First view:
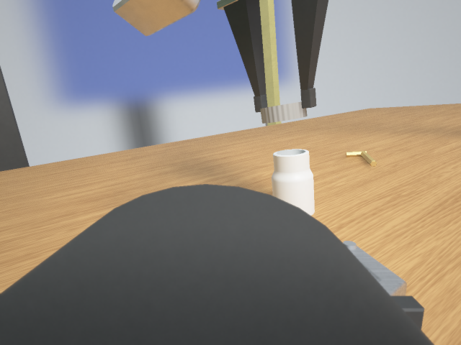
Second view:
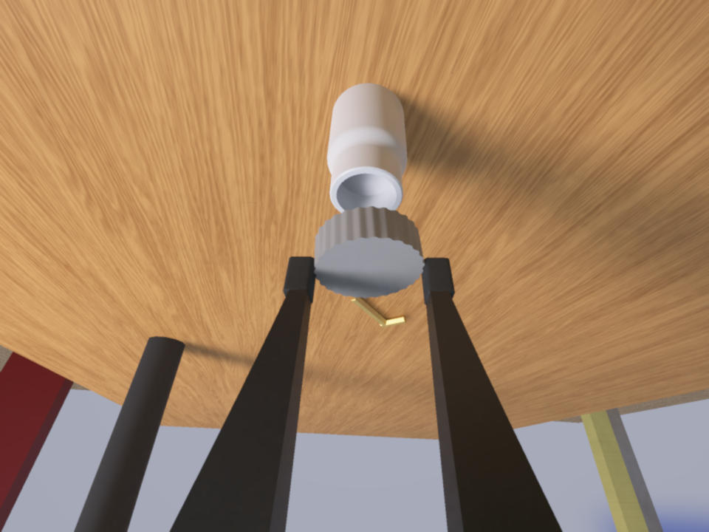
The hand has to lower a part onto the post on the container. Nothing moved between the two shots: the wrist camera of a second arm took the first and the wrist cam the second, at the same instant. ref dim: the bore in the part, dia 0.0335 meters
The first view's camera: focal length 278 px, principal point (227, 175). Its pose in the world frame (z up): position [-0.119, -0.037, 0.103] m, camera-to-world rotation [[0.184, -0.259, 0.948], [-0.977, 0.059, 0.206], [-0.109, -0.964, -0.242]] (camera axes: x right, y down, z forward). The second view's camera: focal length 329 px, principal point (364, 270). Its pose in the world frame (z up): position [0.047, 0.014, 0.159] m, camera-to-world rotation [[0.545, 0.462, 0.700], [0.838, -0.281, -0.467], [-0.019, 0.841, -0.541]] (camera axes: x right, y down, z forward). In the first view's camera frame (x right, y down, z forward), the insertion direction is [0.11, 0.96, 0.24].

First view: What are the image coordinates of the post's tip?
(290, 152)

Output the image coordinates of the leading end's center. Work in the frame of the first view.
(284, 119)

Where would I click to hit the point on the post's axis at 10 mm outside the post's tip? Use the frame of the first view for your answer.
(290, 141)

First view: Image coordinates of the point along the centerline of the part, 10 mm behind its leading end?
(282, 107)

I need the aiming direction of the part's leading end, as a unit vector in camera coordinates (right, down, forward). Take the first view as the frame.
[0.16, 0.97, 0.20]

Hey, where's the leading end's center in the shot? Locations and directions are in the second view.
(367, 243)

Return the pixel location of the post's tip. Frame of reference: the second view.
(366, 197)

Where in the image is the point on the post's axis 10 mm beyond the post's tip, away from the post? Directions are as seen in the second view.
(366, 214)

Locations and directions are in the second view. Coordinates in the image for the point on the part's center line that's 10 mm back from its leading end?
(368, 265)

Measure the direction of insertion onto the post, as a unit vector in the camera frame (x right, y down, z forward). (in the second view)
[0.02, -0.84, 0.54]

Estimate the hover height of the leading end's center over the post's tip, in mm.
29

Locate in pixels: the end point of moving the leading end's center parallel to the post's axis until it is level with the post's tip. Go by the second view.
(368, 186)

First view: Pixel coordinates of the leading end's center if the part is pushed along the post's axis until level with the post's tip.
(286, 153)

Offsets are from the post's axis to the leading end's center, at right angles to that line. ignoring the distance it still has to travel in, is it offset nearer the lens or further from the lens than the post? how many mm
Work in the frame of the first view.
nearer the lens, 5 mm

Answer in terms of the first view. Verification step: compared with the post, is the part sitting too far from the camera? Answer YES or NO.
NO

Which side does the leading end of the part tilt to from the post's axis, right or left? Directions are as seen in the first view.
right
